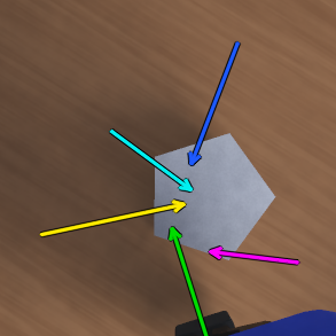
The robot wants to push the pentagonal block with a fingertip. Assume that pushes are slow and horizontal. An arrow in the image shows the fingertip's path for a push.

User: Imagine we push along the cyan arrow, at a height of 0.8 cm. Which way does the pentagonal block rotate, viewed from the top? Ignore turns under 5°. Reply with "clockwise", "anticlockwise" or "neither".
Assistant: neither
